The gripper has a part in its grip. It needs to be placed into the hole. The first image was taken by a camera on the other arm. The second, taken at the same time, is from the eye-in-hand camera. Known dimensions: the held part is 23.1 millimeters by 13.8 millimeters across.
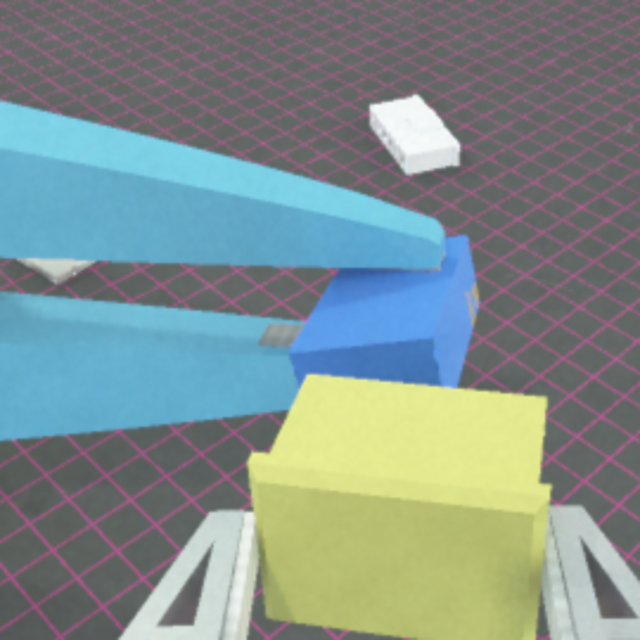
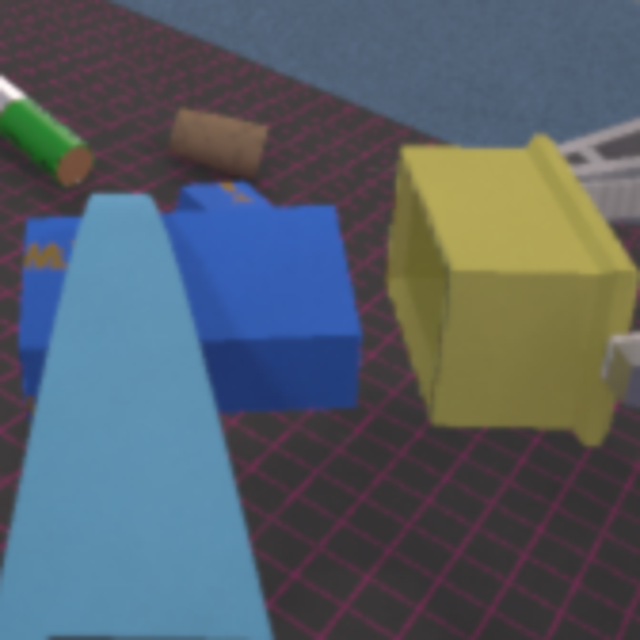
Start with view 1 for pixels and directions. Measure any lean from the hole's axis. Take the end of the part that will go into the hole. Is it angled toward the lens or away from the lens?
Toward the lens

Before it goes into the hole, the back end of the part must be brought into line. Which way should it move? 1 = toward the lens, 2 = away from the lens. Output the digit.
1

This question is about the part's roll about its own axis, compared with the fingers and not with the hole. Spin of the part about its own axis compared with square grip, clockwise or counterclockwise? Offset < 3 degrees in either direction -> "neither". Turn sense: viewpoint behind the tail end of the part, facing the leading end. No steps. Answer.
Clockwise

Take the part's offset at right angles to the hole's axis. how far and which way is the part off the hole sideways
11 mm left

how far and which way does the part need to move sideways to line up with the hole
11 mm right

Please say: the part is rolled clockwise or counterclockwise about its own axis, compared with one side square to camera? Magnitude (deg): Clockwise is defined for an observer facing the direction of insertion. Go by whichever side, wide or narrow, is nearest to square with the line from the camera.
Clockwise, 33 degrees

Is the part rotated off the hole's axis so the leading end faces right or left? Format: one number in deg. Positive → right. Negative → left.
-1

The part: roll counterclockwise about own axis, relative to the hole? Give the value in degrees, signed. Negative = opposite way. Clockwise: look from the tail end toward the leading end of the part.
-13

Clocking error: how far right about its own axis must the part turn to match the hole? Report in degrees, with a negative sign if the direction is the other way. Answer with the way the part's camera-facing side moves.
13
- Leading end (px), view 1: (368, 384)
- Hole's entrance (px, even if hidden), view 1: (424, 452)
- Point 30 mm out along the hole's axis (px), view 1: (453, 344)
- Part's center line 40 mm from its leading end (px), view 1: (412, 281)
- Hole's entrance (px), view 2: (414, 277)
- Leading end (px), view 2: (345, 303)
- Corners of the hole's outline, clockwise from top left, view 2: (402, 178), (442, 278), (427, 386), (390, 276)
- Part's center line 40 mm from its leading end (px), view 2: (46, 316)
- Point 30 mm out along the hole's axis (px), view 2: (203, 272)
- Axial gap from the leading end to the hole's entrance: 12 mm
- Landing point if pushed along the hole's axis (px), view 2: (433, 305)
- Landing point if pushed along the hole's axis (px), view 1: (351, 429)

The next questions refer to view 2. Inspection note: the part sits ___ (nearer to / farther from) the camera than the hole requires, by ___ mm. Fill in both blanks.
Nearer to, 11 mm

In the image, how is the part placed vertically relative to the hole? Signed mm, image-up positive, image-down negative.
-4 mm

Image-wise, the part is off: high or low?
Low
